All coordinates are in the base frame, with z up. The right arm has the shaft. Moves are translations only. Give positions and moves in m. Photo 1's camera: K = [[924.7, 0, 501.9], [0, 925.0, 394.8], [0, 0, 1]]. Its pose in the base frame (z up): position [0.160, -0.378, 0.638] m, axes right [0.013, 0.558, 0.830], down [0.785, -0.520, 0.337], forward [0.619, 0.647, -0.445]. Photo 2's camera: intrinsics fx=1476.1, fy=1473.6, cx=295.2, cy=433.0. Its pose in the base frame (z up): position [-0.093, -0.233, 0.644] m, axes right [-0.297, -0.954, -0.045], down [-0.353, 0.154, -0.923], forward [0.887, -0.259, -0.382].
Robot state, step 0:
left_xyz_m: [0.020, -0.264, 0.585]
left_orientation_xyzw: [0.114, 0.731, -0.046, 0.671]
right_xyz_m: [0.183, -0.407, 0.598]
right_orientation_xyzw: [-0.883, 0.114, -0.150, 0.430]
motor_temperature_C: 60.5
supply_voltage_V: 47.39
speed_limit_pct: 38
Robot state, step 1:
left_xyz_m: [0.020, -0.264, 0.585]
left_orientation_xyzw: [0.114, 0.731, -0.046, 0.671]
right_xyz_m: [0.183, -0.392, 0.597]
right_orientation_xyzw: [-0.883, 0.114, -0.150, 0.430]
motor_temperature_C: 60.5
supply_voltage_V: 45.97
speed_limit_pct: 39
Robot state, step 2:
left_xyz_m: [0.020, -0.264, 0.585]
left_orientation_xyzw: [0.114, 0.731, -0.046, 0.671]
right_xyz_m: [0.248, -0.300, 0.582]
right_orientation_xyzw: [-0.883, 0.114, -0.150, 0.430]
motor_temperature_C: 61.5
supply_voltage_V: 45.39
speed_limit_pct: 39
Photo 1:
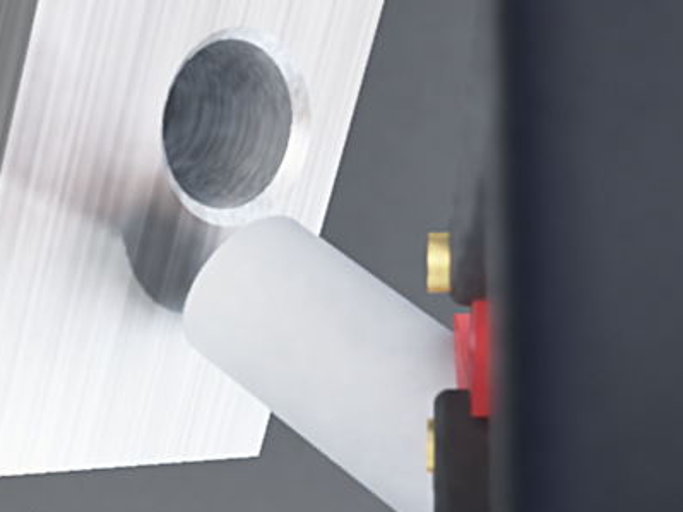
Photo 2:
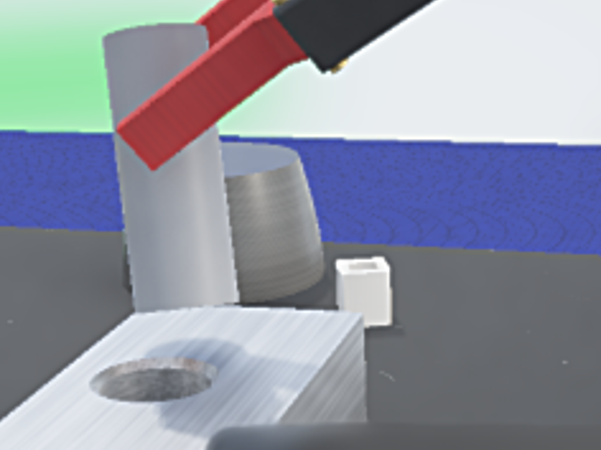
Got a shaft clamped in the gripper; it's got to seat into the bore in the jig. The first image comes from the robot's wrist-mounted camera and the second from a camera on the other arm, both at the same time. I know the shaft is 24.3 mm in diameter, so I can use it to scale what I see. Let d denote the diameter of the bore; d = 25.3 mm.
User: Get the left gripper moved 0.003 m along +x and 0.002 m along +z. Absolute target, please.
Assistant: [0.023, -0.264, 0.587]
